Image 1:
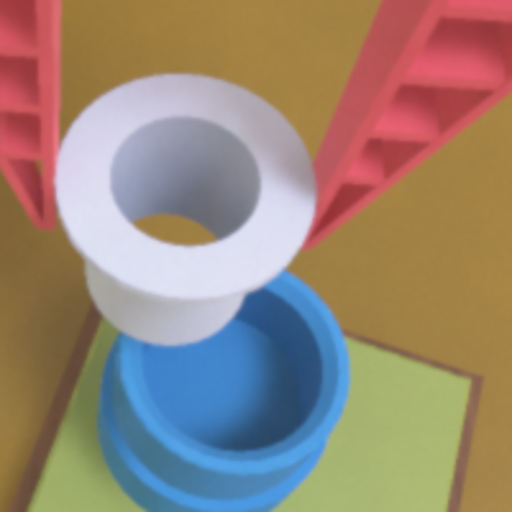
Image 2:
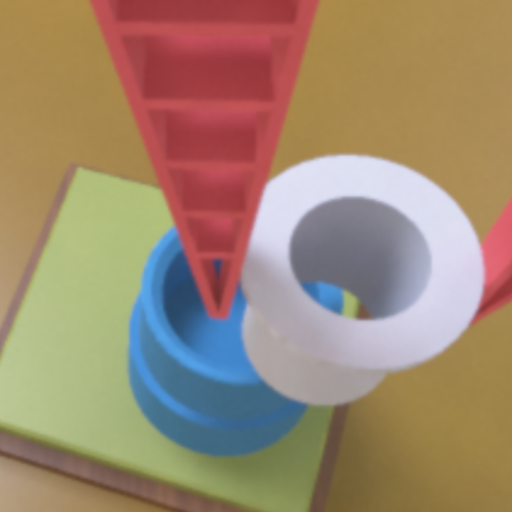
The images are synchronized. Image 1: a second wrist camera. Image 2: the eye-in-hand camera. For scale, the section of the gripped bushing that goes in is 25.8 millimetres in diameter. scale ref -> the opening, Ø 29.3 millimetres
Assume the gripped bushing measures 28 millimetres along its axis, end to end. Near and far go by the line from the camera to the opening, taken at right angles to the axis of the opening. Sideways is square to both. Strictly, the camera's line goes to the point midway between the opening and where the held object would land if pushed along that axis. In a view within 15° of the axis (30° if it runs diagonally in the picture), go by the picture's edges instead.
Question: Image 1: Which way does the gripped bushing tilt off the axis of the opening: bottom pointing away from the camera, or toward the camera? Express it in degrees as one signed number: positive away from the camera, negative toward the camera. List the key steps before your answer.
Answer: If it were straight, the gripped bushing would be seen about 26° from end-on
It's seen about 26° from end-on
Its top leans 26 - 26 = 0°
So: 0
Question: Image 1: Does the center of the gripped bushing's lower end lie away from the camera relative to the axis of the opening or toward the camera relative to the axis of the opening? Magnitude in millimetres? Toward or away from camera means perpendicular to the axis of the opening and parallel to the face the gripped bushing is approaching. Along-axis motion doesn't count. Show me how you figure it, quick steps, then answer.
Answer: Image 1: bottom at (166, 269), opening at (234, 357)
Image 2: bottom at (317, 334), opening at (241, 290)
Let g be the gap along the axis, d the offset away from image 1's camera, and s the offset to the right in image 1
s ≈ -14.7 mm
In image 1 it looks 7.8 mm out along the axis: 0.38 g + 0.92 d + 0.11 s = 7.8
In image 2 it looks -4.0 mm out along the axis: 0.47 g - 0.88 d + 0.03 s = -4.0
Solving: g = 6.5 mm, d = 7.5 mm
So: 7.5 mm away
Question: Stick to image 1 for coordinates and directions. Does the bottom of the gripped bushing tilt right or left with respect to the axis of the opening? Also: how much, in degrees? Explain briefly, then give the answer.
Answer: Bottom at (166, 269)
20 mm back along its center line: (178, 208)
If it were straight, that would be at (180, 210)
The difference has a component of 1.9 px left
At about 7.1 px/mm, that's 1.9 / 7.1 = 0.3 mm
Its top leans asin(0.3 / 20) = 1° that way, so its bottom points right
So: 1 degree right
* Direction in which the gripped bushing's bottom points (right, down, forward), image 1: [0.01, 0.47, 0.89]
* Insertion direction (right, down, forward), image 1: [0.00, 0.46, 0.89]
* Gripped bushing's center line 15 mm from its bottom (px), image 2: (338, 296)
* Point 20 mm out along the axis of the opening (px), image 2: (257, 235)
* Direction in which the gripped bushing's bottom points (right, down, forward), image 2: [0.02, 0.41, 0.91]
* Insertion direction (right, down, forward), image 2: [0.03, 0.41, 0.91]
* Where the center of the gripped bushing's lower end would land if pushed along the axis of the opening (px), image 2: (310, 349)
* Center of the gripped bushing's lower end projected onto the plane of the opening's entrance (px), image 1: (162, 286)
